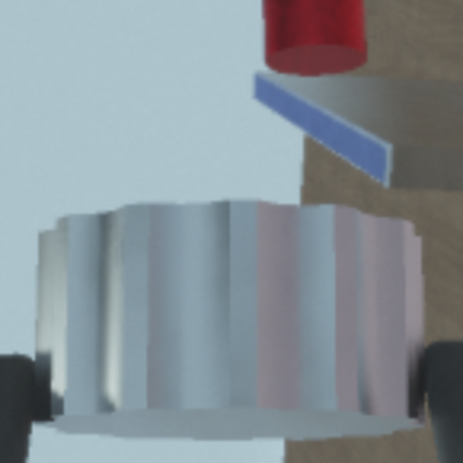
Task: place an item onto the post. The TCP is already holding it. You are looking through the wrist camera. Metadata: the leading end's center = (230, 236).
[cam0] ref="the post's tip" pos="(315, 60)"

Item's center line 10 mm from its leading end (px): (230, 365)
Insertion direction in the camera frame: [-0.03, -0.95, 0.31]
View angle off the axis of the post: 72.3 deg
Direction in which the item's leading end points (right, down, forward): [0.00, -0.96, 0.27]
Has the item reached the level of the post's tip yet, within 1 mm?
No
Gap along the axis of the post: 12.7 mm
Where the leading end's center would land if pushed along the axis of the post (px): (226, 81)
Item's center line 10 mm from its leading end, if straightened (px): (234, 365)
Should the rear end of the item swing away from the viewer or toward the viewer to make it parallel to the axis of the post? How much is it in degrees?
Toward, 2.3 deg
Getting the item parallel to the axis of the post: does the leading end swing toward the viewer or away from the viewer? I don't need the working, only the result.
Away
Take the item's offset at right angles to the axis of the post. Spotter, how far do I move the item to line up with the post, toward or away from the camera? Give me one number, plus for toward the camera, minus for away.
+4.5 mm
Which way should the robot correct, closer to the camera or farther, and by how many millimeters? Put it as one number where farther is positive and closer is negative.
-4.5 mm
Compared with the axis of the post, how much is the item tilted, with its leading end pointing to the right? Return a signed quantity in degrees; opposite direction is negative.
+1.8
